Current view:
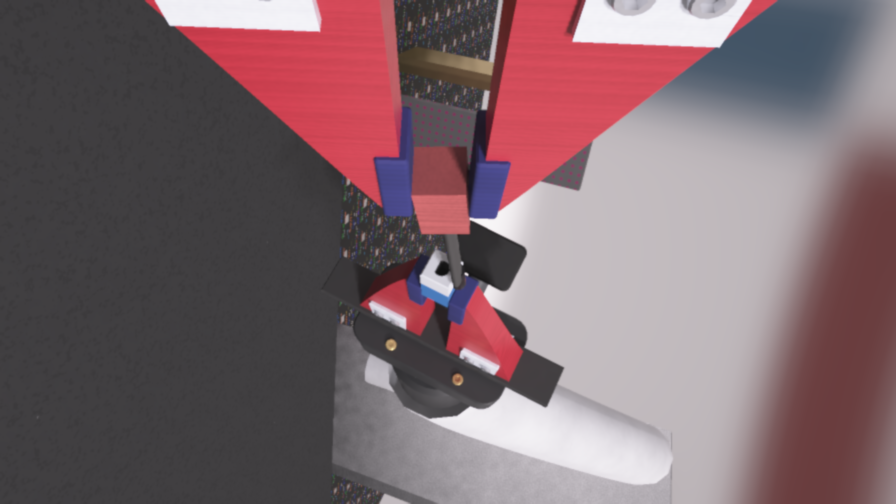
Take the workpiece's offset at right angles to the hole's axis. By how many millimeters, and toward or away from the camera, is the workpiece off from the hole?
5 mm toward the camera.
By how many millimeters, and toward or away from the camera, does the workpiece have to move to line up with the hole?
5 mm away from the camera.
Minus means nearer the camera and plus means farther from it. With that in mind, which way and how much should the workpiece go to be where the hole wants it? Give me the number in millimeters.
+5 mm
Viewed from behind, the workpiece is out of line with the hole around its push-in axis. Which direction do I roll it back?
Clockwise
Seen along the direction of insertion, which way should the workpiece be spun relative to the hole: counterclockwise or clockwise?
It should be spun clockwise.
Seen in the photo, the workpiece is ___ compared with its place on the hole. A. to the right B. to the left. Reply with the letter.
A
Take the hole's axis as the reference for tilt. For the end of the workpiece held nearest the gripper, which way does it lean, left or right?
left
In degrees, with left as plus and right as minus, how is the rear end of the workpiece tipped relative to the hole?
+6°
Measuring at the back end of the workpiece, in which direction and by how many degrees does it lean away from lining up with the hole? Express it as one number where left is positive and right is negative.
+6°
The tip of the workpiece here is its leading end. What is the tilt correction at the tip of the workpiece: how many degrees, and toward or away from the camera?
3° away from the camera
